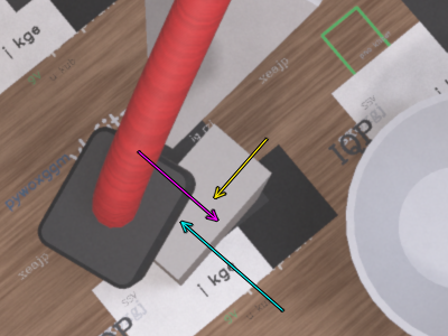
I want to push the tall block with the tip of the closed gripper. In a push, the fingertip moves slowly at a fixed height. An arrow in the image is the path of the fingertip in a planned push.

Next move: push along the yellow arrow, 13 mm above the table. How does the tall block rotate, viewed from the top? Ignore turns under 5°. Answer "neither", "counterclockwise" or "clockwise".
neither
